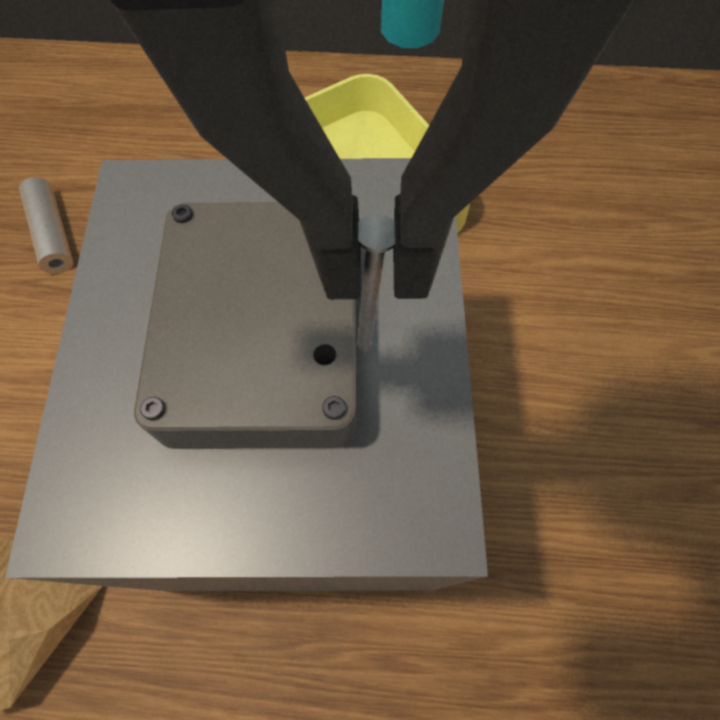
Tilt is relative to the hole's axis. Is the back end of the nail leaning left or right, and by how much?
Right, 3°
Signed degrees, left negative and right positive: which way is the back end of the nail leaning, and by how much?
+3°
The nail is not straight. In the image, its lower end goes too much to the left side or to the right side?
left
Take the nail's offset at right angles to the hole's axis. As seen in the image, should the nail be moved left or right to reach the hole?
Left
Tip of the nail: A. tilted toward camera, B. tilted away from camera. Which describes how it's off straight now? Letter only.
A
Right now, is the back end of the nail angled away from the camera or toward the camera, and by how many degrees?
Away from the camera, 3 degrees
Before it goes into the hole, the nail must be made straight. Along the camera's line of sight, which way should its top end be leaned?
Toward the camera
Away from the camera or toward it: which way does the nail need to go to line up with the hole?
away
